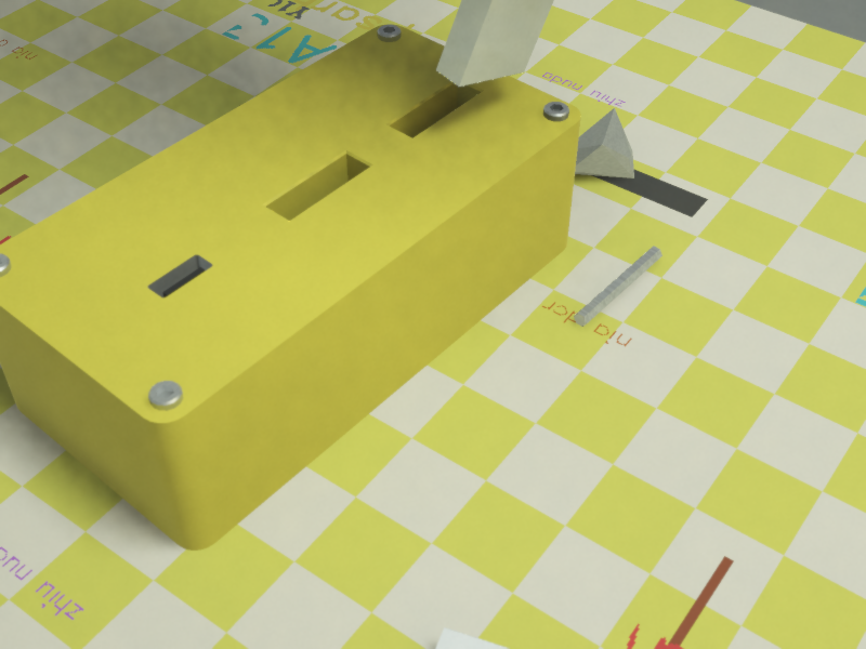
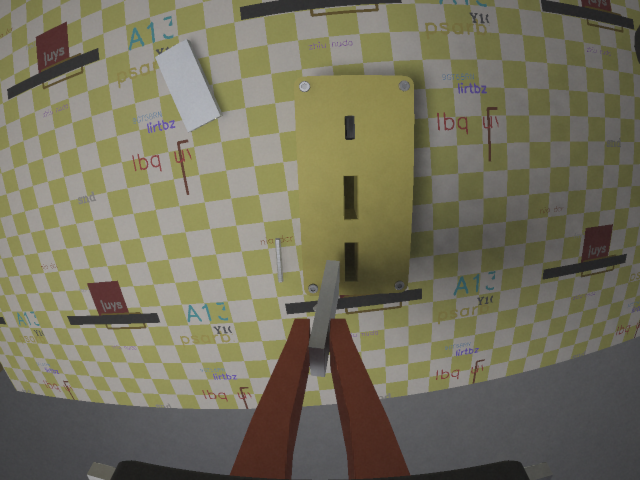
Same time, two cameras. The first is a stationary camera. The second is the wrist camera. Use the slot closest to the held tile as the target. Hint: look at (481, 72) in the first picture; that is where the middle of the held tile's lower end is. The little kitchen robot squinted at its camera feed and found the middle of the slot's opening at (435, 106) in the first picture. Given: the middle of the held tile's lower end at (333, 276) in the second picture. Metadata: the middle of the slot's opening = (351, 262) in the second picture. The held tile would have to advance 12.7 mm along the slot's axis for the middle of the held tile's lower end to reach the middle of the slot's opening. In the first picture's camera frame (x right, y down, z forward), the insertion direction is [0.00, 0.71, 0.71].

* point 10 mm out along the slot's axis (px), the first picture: (435, 69)
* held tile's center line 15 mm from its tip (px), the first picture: (505, 9)
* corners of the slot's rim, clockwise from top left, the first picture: (388, 124), (457, 79), (481, 90), (412, 136)
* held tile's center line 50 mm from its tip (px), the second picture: (318, 352)
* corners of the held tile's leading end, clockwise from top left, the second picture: (326, 259), (339, 260), (339, 292), (327, 291)
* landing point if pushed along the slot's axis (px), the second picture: (332, 267)
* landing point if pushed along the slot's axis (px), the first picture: (479, 120)

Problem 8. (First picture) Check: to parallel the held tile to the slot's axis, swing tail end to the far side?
no

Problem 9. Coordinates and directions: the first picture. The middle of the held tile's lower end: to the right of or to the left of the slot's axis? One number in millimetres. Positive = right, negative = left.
10.0

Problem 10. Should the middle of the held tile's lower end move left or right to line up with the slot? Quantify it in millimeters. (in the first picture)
left, 10.0 mm

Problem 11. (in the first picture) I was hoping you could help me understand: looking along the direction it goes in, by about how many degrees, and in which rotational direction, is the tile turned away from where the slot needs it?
2° clockwise

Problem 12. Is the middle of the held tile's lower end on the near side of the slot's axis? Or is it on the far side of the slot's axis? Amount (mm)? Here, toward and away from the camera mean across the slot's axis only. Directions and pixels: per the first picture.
near side, 5.1 mm

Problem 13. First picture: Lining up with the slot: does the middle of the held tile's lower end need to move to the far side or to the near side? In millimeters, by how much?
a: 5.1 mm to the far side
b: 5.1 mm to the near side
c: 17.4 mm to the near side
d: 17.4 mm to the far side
a

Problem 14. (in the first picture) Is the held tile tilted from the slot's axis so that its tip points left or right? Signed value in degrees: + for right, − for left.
-19
